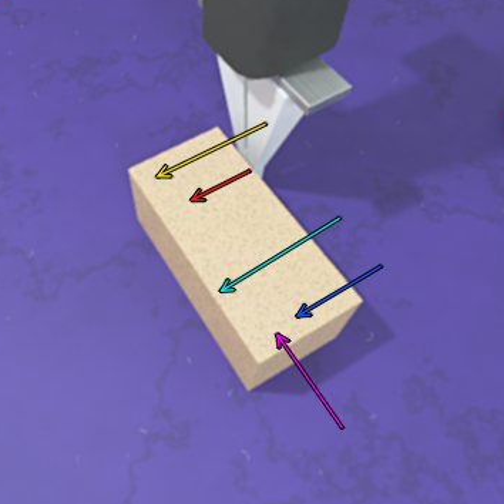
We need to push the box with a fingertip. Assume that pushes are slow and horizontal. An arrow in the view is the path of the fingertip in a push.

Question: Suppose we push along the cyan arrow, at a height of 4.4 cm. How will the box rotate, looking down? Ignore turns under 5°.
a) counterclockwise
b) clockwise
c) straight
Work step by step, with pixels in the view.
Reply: The push goes from [339, 218] to [221, 290].
In the view, it goes mostly left.
The center of mass is at [232, 253]. Projected to the push's height, it's at [234, 238].
The push's line passes below the center of mass.
Pushing left, below the center of mass, turns it clockwise.
Answer: b
